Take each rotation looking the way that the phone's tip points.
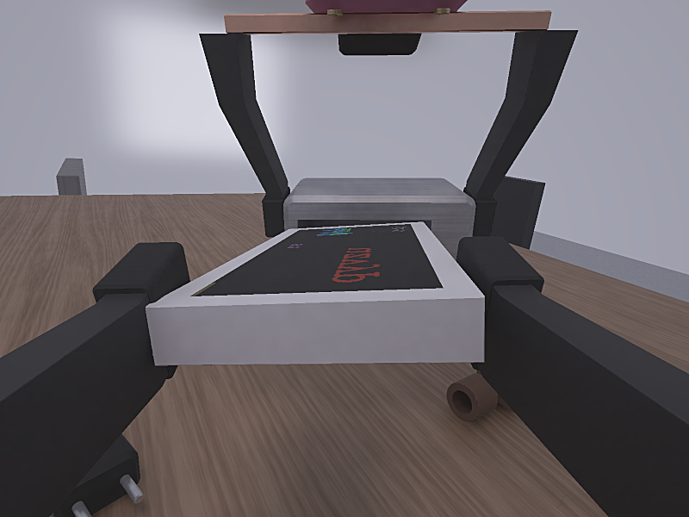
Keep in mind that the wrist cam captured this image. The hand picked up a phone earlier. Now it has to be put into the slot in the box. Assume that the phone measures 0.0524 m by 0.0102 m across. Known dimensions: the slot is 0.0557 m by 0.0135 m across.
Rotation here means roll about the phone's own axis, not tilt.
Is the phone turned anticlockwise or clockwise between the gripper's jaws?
Anticlockwise
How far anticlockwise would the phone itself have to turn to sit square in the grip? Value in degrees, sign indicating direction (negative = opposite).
-3
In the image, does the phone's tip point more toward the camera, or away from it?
Away
